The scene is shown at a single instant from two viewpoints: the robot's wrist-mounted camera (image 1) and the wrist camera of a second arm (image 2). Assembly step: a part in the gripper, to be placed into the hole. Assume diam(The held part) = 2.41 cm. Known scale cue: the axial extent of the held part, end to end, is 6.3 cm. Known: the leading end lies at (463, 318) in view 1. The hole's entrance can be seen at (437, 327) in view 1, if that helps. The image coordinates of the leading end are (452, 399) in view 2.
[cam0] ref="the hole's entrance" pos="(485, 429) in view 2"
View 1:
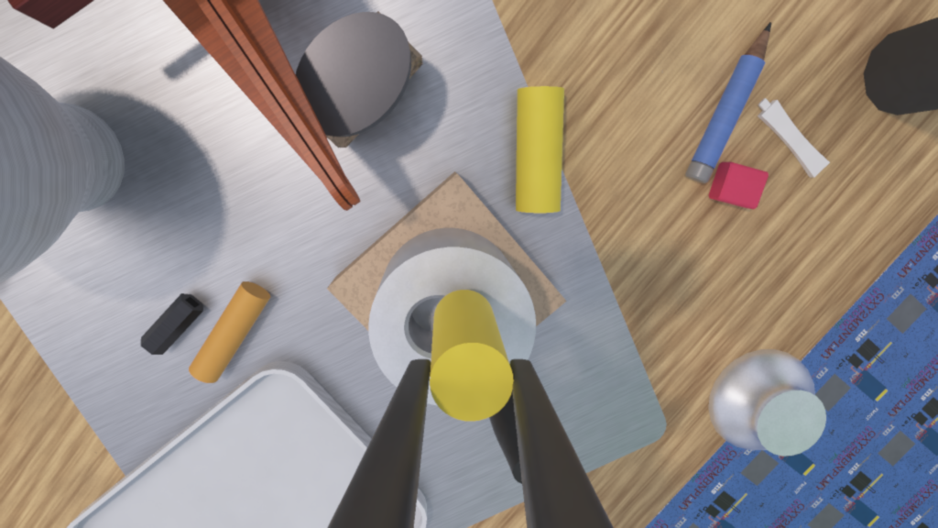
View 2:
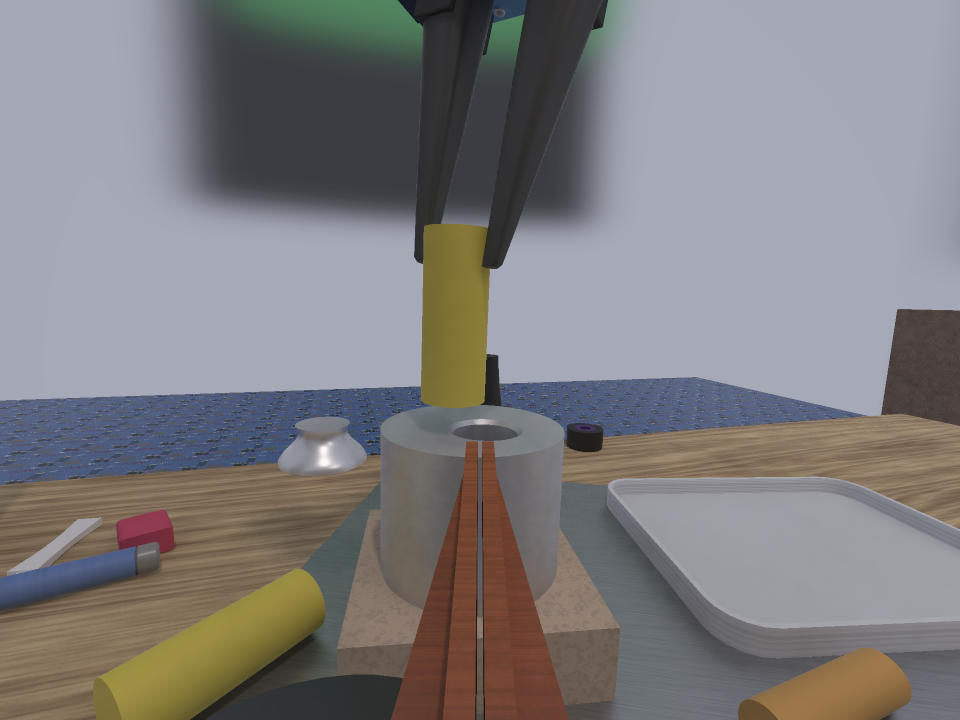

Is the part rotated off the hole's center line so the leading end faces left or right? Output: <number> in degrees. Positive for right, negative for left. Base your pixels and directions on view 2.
-0.6

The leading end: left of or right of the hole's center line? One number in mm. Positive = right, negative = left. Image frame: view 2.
-12.7

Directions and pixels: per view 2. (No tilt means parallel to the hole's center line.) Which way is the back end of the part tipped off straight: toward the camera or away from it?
The back end is tipped toward the camera.

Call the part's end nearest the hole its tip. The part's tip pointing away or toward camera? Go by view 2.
away
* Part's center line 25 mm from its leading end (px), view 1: (466, 339)
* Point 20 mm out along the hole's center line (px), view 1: (438, 344)
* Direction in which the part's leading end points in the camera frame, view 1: [-0.05, -0.20, 0.98]
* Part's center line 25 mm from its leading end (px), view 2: (454, 333)
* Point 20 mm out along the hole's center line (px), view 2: (486, 377)
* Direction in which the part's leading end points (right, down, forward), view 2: [-0.04, 0.99, 0.16]
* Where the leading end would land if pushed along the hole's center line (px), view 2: (452, 428)
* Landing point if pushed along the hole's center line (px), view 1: (462, 310)
